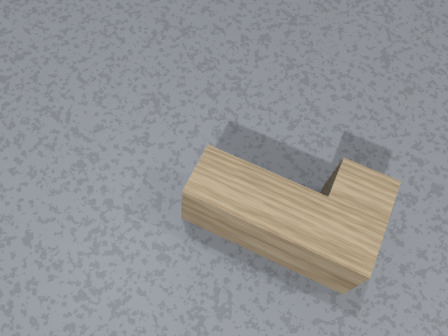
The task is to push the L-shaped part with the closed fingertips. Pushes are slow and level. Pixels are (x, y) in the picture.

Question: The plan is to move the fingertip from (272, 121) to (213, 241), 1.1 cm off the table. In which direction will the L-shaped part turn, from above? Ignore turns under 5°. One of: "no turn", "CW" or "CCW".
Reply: CCW
